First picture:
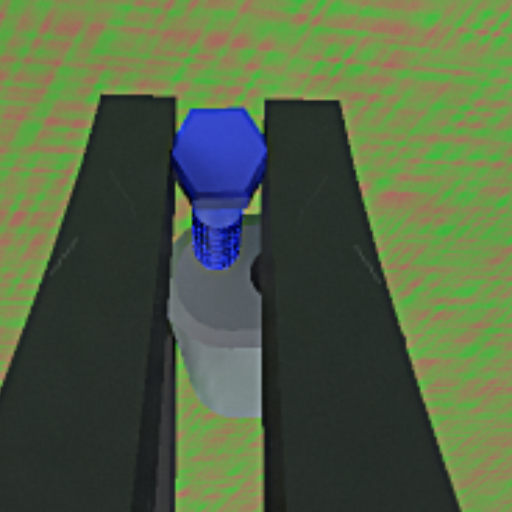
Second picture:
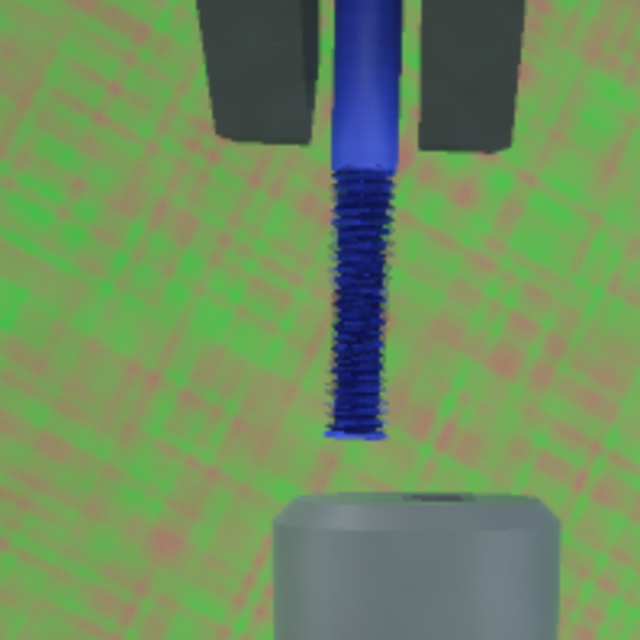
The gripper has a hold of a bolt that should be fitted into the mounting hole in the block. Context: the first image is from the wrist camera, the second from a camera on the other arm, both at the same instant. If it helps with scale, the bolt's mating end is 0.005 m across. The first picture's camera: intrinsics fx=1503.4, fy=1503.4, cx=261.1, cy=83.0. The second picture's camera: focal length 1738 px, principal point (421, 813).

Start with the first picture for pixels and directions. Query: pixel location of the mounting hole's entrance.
(276, 273)
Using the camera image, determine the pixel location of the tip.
(216, 247)
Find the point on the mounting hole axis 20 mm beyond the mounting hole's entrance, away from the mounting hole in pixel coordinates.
(277, 229)
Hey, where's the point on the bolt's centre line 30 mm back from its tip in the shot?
(218, 170)
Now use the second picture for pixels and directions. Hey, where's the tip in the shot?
(355, 437)
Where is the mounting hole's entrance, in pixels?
(438, 498)
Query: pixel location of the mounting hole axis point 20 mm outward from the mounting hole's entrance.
(441, 215)
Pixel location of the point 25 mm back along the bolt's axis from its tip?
(366, 79)
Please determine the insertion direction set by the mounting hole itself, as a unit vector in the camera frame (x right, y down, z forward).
[-0.01, 0.97, 0.26]
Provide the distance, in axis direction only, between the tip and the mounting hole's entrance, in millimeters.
4.3 mm
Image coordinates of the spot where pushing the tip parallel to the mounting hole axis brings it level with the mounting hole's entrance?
(355, 495)
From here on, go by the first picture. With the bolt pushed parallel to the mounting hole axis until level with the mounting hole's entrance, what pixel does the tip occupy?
(217, 256)
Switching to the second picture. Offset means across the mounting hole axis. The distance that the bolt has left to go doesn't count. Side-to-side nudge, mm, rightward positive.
6.2 mm
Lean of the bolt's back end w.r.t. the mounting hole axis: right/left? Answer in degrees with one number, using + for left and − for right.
-2
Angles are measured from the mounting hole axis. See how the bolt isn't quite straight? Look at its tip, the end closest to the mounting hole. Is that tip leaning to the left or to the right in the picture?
Left
